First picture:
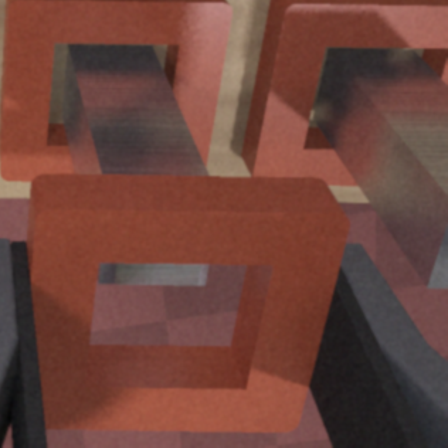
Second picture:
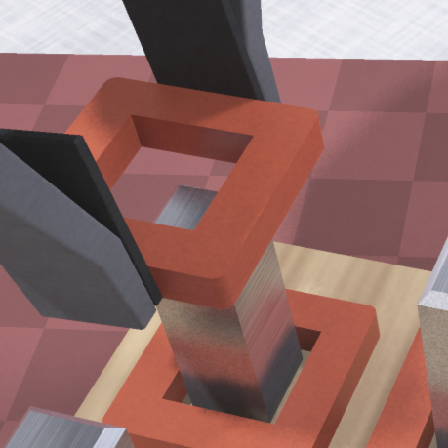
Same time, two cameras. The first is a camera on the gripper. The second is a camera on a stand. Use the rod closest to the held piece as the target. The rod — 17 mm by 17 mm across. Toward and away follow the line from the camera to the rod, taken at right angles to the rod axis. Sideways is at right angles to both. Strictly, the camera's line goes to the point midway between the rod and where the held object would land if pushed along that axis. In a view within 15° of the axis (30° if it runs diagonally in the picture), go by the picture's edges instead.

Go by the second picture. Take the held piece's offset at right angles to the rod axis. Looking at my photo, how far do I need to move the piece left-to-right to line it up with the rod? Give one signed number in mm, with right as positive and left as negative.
+3.5 mm
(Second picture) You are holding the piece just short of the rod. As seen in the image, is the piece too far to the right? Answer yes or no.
No
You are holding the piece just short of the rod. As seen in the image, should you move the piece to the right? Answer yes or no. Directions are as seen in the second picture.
Yes
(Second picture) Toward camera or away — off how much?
2.5 mm away from the camera.
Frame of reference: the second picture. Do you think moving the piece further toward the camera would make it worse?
No
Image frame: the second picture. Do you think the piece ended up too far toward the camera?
No
